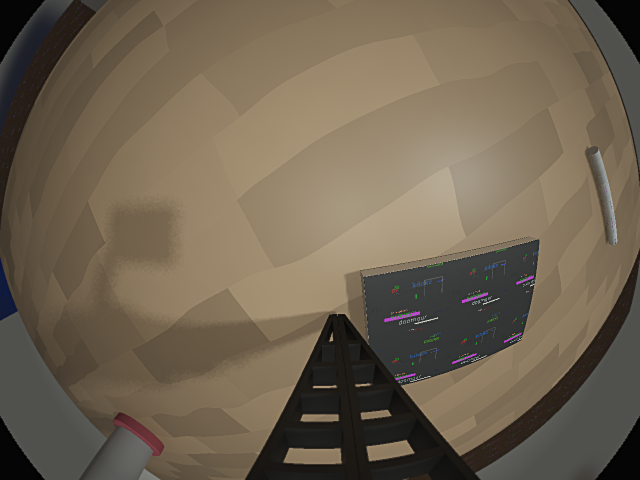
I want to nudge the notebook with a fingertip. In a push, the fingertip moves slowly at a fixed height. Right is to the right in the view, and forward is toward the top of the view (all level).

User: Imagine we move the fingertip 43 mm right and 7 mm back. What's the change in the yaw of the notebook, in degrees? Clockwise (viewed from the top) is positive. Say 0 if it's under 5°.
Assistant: 0
